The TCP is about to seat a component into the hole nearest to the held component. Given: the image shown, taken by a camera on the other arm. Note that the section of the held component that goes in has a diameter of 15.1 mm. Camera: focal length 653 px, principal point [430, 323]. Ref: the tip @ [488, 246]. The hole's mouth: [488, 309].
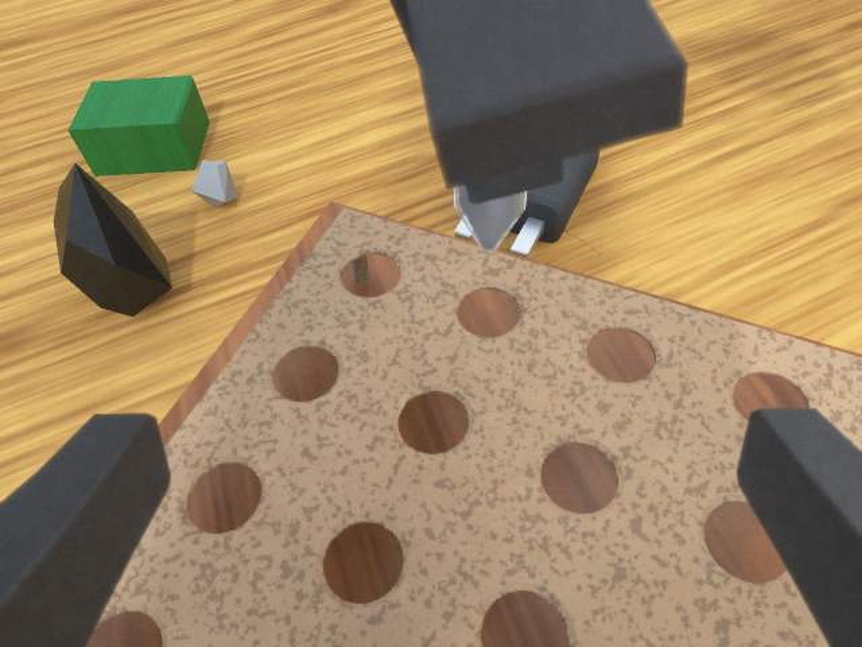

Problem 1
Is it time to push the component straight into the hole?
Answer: Yes. It's lined up and straight, so slide it straight in.
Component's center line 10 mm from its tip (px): [489, 214]
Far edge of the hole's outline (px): [489, 285]
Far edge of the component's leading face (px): [488, 240]
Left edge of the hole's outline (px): [456, 308]
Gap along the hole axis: 23.6 mm
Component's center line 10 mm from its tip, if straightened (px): [489, 214]
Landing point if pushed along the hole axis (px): [487, 310]
